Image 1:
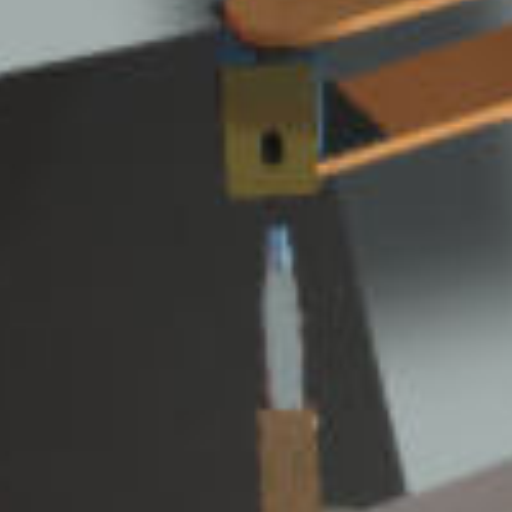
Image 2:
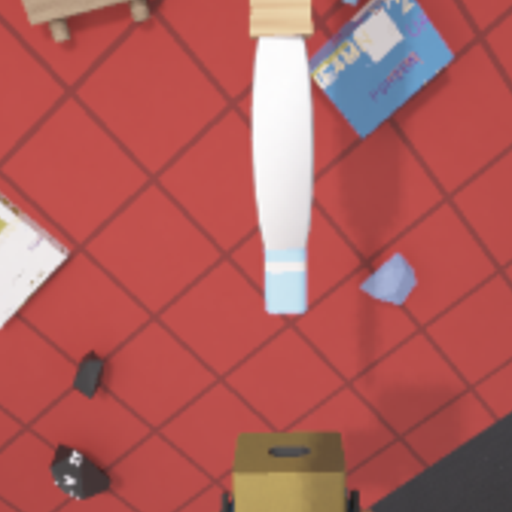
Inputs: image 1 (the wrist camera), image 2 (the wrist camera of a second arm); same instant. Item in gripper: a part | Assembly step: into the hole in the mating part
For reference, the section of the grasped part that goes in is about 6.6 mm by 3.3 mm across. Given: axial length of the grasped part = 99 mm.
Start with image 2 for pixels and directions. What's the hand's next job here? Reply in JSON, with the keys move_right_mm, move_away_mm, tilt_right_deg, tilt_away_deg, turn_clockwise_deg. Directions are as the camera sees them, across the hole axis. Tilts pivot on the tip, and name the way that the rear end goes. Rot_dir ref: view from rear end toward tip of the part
{"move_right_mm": 0.0, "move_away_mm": 0.0, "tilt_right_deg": 0, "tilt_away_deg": 0, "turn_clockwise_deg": 0}
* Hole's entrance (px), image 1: [271, 149]
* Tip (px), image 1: [276, 243]
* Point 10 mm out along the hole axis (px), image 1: [273, 183]
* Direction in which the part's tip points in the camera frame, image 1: [-0.02, -0.72, 0.70]
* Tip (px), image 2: [286, 310]
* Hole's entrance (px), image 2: [289, 451]
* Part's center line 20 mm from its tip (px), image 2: [284, 182]
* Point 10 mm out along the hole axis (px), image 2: [288, 398]
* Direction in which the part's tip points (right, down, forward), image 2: [0.02, 0.92, 0.38]
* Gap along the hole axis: 25.6 mm
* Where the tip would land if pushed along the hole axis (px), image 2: [289, 451]
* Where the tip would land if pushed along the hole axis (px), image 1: [271, 149]
